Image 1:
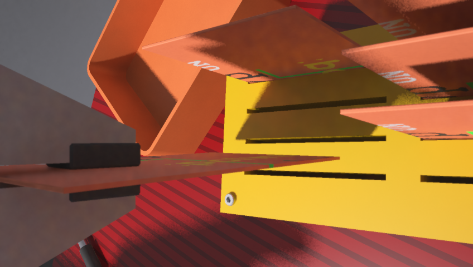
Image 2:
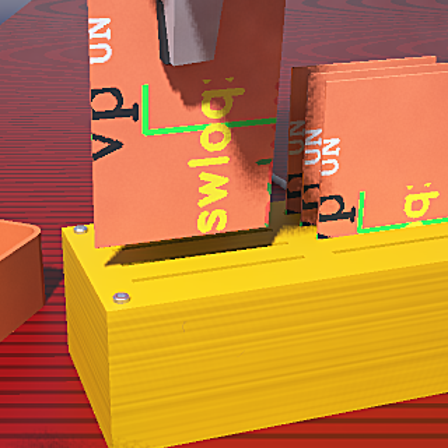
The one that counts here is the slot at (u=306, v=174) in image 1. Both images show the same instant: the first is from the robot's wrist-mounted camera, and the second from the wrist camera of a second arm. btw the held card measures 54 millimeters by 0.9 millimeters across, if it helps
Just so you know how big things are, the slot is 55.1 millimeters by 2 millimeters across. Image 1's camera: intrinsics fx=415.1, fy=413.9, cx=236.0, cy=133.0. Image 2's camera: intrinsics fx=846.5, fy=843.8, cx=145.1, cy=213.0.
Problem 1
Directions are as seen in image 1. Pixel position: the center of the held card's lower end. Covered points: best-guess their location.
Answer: x=268, y=155
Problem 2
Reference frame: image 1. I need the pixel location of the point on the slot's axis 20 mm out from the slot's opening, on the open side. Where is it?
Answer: x=272, y=172
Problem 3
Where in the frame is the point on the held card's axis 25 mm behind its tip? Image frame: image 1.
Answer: x=217, y=159
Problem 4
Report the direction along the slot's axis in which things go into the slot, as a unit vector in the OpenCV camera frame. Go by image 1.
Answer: [0.65, 0.10, 0.76]
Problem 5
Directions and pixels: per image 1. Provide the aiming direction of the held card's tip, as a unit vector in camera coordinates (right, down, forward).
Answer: [0.66, -0.01, 0.76]
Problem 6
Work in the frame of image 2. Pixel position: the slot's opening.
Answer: x=220, y=268
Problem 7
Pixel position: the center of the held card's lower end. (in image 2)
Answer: x=183, y=237
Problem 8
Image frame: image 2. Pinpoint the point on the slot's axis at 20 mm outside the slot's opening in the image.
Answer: x=221, y=206
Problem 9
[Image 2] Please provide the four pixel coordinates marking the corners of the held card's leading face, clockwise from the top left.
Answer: x=99, y=246, x=262, y=226, x=263, y=227, x=99, y=248
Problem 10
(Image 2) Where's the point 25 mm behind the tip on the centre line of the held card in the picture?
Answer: x=185, y=160
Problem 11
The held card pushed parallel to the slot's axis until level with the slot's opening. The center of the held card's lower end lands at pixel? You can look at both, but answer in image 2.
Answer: x=183, y=265
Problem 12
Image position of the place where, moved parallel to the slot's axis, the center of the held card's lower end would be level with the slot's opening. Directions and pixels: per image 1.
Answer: x=283, y=157
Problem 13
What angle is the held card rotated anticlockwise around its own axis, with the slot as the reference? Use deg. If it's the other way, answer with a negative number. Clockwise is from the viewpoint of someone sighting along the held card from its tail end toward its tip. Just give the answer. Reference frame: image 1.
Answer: -1
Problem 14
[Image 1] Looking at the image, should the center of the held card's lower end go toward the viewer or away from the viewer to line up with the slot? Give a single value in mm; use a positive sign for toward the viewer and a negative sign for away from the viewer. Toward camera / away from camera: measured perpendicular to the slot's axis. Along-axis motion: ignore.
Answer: 10.0
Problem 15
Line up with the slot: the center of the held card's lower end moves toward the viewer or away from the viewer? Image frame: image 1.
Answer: toward
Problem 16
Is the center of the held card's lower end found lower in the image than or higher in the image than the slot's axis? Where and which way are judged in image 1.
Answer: higher
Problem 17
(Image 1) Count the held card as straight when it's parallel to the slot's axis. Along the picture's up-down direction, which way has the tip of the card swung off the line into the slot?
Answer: Upward
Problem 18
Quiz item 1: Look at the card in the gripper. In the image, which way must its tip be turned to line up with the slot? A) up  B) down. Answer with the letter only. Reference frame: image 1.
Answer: B
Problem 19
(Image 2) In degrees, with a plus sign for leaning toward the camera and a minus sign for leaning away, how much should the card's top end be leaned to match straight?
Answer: -6°
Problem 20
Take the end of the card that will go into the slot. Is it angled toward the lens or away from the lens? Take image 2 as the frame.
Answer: Away from the lens
